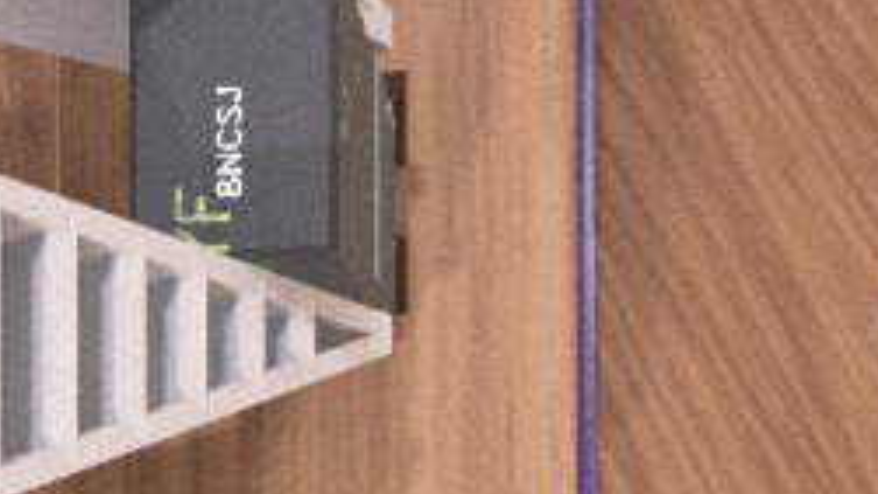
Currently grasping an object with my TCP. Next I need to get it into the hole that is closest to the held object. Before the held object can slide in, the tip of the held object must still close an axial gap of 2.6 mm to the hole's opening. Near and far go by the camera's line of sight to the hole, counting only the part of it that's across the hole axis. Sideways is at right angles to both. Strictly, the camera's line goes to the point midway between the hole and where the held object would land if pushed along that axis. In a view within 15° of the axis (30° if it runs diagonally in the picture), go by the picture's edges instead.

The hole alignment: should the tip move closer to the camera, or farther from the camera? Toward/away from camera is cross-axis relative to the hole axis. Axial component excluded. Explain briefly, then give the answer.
Tip at [312, 243], hole at [320, 197]
Gap along the axis ≈ 2.6 mm
Pushed straight in, it lands at [317, 251]
Its miss has a component of 45.9 px closer to the camera
Scale that way ≈ 11.1 px/mm
Offset = 45.9 / 11.1 = 4.1 mm
Answer: Farther

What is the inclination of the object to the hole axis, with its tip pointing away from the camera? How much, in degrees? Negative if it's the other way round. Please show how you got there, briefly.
Tip at [312, 243]
30 mm back along its center line: [241, 121]
If it were straight, that would be at [251, 121]
The difference has a component of 4.5 px farther from the camera
At about 14.28 px/mm, that's 4.5 / 14.28 = 0.3 mm
Its rear end leans asin(0.3 / 30) = 1° that way, so its tip points closer to the camera
Answer: -1

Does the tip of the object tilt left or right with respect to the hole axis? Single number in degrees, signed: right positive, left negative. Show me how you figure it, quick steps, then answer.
Tip at [312, 243]
30 mm back along its center line: [241, 121]
If it were straight, that would be at [251, 121]
The difference has a component of 9.3 px left
At about 14.84 px/mm, that's 9.3 / 14.84 = 0.6 mm
Its rear end leans asin(0.6 / 30) = 1° that way, so its tip points right
Answer: 1

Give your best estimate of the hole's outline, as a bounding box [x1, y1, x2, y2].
[233, 69, 408, 323]

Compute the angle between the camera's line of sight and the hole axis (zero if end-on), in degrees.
19
